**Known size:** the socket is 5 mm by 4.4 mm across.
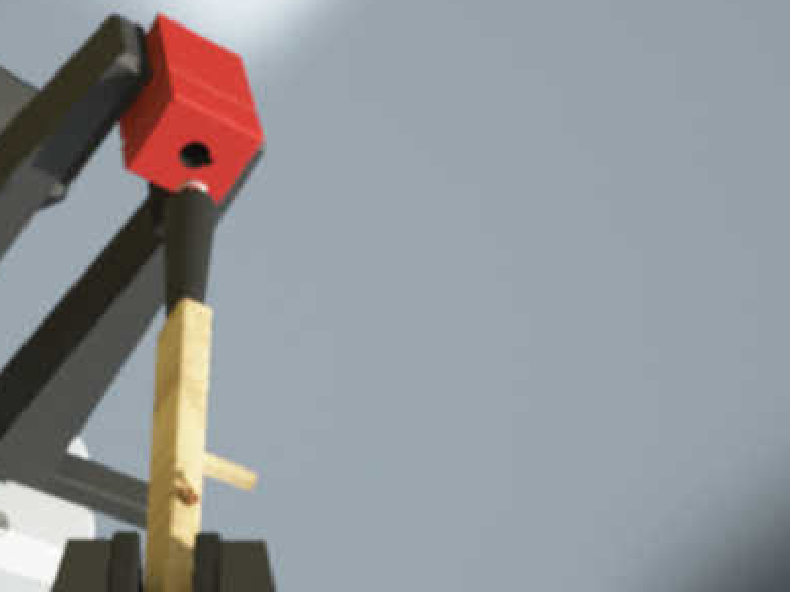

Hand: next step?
Swing the gripped part's back end 7° right and 6° to the far side, pivoting on its tip. Twist it 4° clockwise, as seen from its back end. Move the gripped part 0.1 cm right and 0.1 cm to the far side. Then guide it straight in.
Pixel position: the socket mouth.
(194, 155)
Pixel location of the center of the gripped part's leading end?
(191, 190)
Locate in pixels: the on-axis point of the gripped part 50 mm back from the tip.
(175, 472)
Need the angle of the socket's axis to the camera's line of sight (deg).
34°
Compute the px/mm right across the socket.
7.5
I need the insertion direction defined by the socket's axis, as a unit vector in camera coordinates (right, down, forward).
[-0.12, -0.70, 0.70]
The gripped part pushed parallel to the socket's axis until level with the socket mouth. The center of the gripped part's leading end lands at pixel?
(184, 152)
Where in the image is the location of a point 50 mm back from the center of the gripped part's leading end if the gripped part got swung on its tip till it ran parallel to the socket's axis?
(249, 501)
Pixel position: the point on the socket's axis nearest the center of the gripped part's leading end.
(202, 193)
